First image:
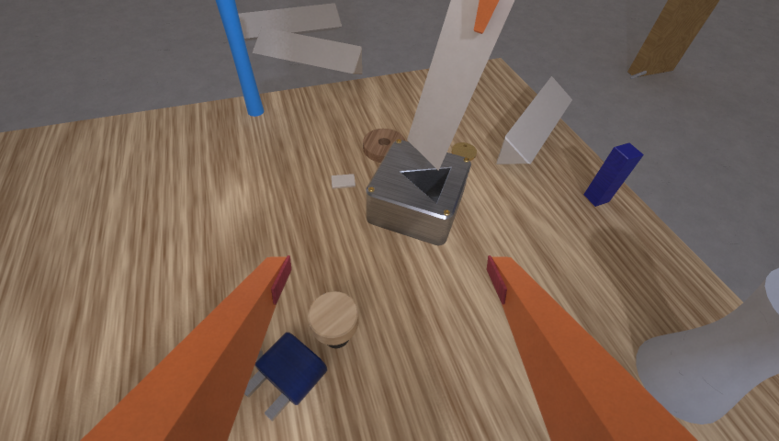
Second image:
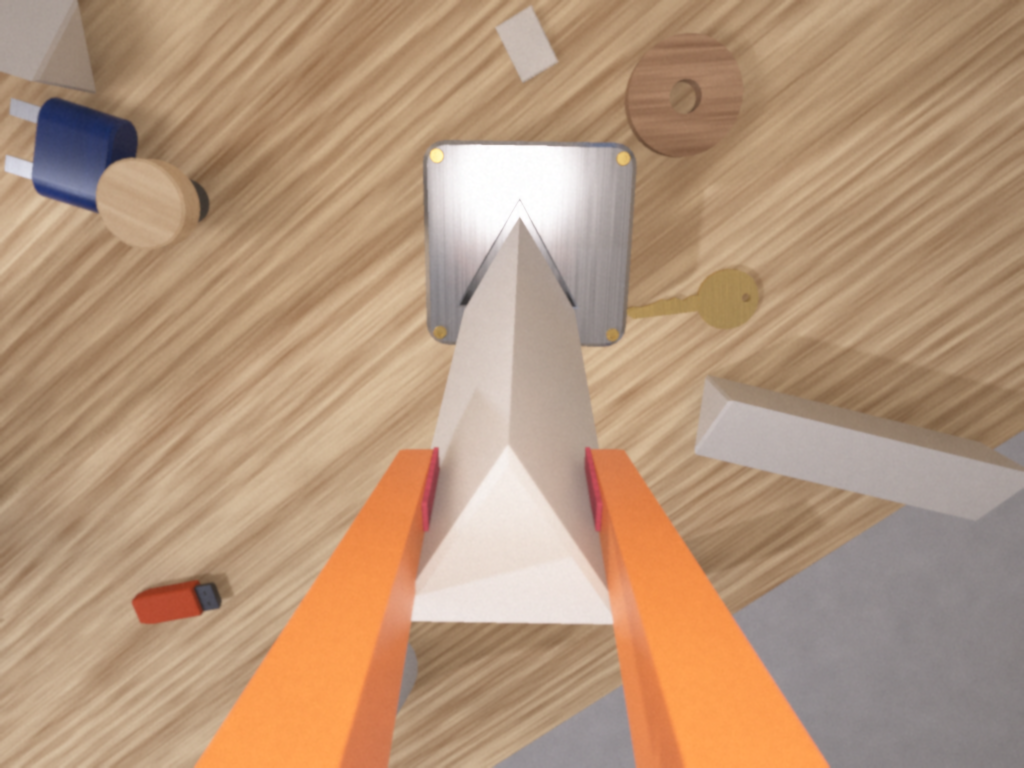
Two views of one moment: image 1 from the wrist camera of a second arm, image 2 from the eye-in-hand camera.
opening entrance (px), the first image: [429, 180]
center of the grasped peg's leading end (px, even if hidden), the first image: [431, 151]
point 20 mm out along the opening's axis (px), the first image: [432, 162]
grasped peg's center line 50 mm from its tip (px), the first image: [452, 100]
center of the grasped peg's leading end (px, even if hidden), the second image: [519, 279]
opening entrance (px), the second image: [518, 272]
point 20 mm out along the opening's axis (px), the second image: [518, 280]
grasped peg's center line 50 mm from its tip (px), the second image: [517, 338]
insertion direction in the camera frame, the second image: [0.00, -0.30, 0.95]
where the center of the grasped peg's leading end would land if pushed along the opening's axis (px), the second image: [518, 267]
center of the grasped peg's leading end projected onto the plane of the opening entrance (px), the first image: [427, 179]
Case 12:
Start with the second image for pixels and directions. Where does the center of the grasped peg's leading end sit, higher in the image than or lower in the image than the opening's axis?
higher
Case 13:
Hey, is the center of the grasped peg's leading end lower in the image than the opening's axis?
no
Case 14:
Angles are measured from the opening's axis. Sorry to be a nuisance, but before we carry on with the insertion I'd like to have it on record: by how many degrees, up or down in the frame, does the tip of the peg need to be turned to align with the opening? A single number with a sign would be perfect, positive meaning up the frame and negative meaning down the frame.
-10°
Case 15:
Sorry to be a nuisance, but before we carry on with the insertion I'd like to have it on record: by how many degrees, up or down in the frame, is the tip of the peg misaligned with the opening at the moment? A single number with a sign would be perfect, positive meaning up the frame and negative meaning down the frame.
+10°
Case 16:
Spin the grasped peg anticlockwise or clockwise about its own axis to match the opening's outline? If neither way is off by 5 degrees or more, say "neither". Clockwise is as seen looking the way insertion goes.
neither
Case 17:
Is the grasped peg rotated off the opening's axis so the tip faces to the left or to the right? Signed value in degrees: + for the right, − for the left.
1
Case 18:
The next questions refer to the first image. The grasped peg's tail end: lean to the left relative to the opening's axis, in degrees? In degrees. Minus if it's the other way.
-9
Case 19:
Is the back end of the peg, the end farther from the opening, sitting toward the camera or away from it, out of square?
Toward the camera
